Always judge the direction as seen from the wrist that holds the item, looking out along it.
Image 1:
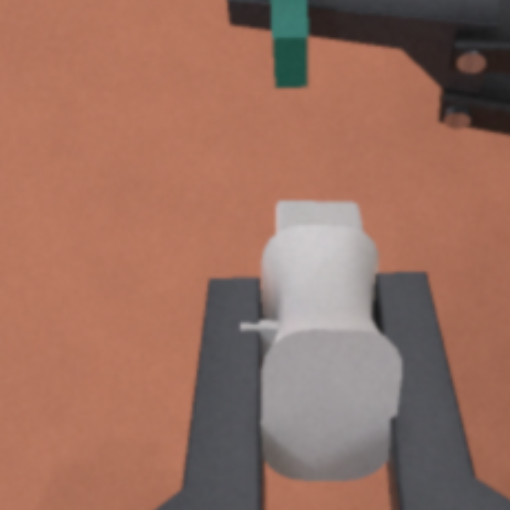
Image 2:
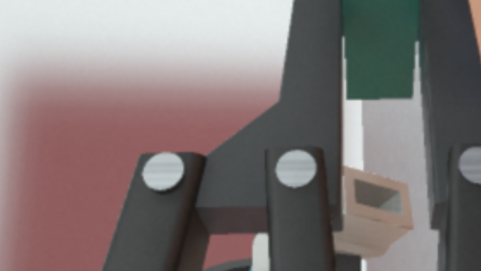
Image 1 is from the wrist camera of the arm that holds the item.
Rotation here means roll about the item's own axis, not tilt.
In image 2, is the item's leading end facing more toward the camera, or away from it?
Toward
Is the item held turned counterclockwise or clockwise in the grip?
Clockwise
